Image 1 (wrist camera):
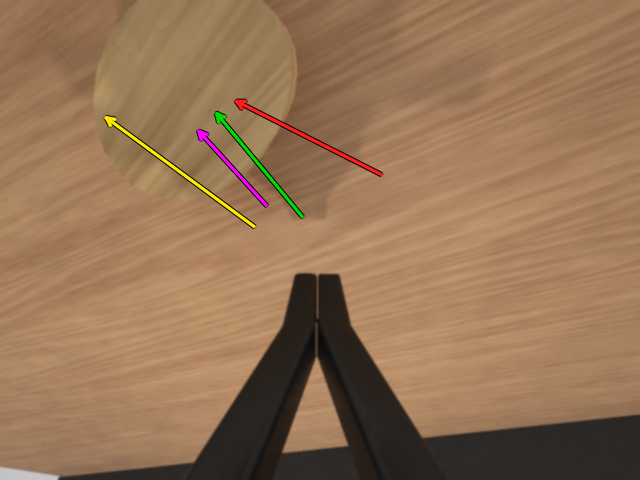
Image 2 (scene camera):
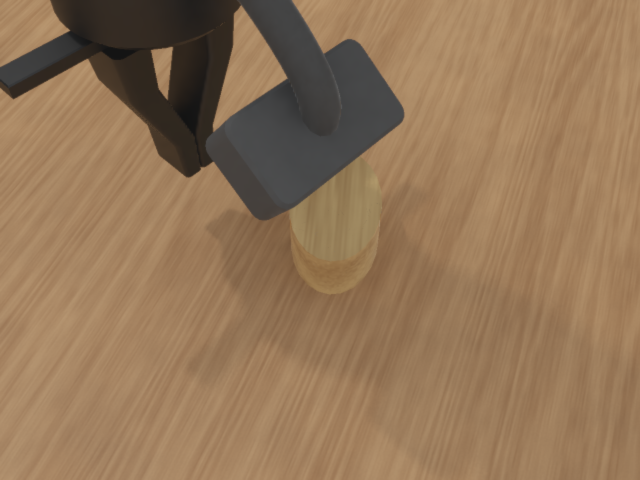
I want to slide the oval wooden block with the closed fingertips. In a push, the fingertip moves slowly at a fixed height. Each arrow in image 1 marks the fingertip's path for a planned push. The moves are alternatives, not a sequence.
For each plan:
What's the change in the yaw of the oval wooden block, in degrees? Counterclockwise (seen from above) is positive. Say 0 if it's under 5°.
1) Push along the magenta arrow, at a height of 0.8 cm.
-38
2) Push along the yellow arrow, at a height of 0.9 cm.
-53
